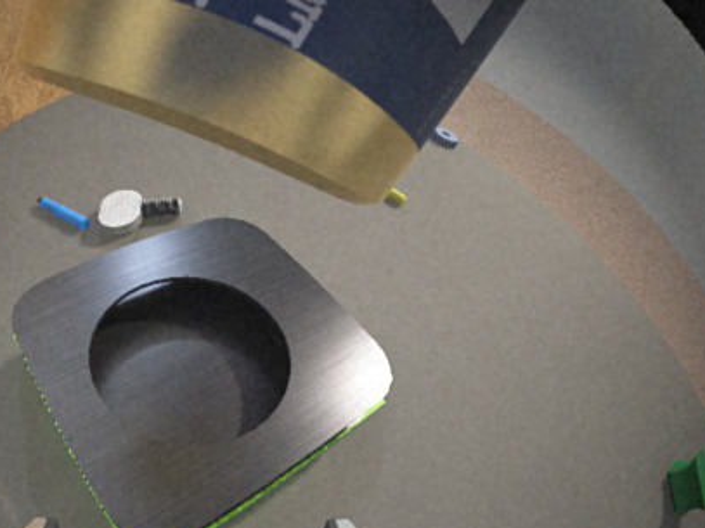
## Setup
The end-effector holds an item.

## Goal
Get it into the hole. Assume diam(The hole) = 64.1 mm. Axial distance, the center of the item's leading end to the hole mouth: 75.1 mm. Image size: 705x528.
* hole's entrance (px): x=191, y=348
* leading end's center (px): x=204, y=112
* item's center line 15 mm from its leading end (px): x=245, y=35
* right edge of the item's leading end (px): x=354, y=190
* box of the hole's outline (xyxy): [88, 276, 291, 445]
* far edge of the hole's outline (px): x=199, y=277
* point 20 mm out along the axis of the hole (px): x=197, y=306
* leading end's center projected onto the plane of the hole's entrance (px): x=176, y=363
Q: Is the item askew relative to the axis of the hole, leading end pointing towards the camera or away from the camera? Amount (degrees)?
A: towards, 15°
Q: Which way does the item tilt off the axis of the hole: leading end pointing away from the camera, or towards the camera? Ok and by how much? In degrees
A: towards, 15°
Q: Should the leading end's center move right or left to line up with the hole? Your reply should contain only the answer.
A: right
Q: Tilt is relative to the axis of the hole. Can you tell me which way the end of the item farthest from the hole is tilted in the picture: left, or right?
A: Right
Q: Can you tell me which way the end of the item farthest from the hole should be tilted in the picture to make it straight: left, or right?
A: Left
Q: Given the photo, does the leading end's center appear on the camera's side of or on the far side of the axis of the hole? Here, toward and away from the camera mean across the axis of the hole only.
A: camera's side
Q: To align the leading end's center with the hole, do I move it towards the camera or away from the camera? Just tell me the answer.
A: away
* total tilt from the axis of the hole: 22°
